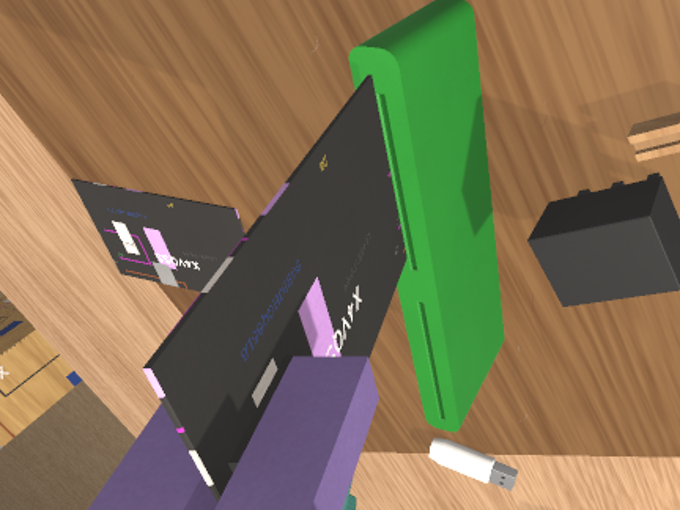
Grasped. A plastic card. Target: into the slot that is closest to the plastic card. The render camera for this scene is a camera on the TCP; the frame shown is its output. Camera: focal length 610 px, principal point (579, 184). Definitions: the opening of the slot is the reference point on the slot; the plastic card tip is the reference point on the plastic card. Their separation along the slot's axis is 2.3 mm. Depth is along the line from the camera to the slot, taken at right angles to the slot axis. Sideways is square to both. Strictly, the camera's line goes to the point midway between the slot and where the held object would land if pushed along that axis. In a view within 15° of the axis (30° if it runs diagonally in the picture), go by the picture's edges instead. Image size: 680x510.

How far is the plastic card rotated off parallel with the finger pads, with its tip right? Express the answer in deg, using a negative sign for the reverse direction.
0
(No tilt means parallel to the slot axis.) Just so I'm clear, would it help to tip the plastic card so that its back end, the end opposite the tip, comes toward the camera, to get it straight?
No
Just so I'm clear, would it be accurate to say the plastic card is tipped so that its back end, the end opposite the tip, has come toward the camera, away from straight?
Yes
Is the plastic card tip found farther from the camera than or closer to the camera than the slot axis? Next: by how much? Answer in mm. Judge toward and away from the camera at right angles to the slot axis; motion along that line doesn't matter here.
closer, 4 mm
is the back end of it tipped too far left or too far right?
right
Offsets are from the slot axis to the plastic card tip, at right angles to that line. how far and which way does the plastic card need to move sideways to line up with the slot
5 mm right
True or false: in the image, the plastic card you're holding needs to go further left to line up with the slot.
False
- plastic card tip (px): (389, 174)
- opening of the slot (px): (398, 190)
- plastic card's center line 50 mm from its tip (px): (318, 315)
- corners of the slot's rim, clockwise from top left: (378, 97), (384, 98), (416, 268), (411, 267)
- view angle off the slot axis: 46°
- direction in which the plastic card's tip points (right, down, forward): [0.00, -0.53, 0.85]
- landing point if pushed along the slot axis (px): (394, 169)
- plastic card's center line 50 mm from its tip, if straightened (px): (250, 309)
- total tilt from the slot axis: 16°
